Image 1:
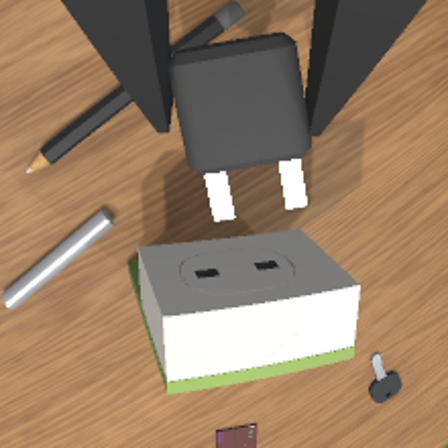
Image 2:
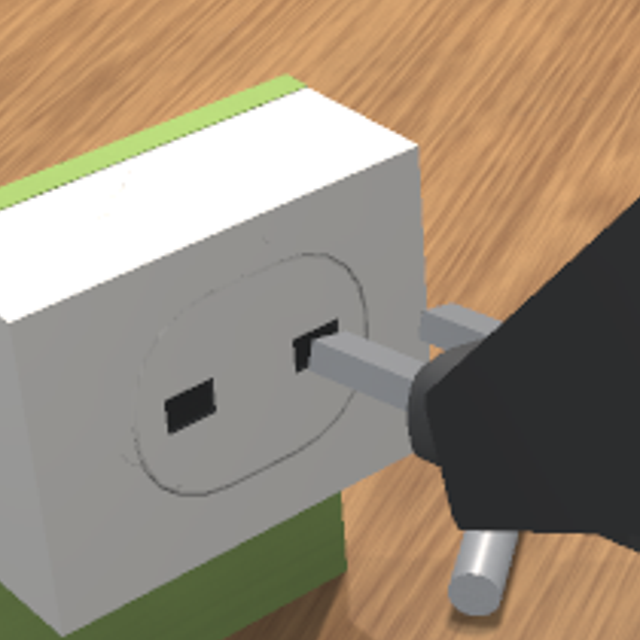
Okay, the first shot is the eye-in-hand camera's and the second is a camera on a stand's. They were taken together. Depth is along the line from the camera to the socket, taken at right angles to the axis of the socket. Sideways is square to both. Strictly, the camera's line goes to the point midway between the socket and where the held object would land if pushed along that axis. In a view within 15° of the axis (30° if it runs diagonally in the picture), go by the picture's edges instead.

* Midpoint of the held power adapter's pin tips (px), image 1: (260, 212)
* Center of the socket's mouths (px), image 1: (237, 269)
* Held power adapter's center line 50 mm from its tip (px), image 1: (231, 51)
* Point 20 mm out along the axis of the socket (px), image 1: (237, 218)
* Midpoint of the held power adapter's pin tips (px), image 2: (380, 334)
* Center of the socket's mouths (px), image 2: (254, 375)
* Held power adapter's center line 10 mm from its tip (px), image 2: (442, 359)
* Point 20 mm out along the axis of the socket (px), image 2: (343, 435)
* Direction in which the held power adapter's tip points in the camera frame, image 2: [-0.78, -0.31, 0.54]
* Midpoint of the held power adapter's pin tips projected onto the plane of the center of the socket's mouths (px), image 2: (237, 246)
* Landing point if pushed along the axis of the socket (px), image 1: (258, 298)

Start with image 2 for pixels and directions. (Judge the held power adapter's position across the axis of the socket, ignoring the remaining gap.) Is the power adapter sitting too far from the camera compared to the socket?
No

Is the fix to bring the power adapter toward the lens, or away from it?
Away from the lens, 16.3 mm.

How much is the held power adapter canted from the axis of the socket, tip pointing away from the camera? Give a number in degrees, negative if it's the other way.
-8

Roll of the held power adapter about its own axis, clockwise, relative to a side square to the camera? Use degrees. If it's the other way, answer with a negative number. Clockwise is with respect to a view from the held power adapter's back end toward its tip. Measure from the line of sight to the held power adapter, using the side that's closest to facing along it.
-23

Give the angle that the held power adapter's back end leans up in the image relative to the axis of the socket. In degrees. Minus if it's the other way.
8

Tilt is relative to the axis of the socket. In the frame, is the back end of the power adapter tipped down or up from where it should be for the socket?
up

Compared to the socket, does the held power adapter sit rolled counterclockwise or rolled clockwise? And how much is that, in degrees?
Clockwise, 18°

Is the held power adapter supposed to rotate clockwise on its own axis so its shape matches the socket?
No

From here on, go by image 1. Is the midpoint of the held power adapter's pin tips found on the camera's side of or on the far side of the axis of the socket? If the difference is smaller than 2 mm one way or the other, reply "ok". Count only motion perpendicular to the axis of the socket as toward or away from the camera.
Camera's side

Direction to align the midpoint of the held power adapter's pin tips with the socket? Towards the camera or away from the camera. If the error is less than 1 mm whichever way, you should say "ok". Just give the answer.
Away
